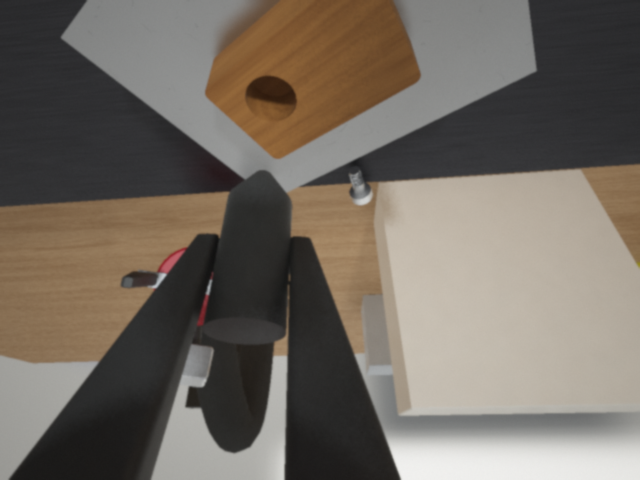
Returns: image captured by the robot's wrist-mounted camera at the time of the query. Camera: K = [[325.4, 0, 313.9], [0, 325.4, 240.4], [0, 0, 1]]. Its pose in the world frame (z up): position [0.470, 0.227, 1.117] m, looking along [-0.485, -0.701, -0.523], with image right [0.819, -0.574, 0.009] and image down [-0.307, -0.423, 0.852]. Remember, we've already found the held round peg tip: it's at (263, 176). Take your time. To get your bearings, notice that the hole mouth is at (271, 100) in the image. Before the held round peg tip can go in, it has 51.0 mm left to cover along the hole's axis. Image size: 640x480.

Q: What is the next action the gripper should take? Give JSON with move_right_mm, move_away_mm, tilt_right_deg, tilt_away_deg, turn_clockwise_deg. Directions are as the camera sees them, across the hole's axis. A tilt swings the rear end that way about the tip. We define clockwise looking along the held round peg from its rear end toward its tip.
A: {"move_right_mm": 0.1, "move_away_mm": 0.0, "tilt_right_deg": 1, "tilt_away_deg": 2, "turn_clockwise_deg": 0}

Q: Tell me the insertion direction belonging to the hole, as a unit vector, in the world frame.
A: [0.00, 0.00, -1.00]

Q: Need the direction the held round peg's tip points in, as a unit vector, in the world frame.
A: [-0.02, -0.04, -1.00]
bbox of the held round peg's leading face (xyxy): [254, 169, 272, 183]
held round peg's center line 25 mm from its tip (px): (257, 224)
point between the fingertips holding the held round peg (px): (255, 242)
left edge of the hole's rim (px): (245, 95)
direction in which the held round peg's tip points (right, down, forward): [0.00, -0.83, 0.56]
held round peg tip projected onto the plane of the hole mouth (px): (270, 100)
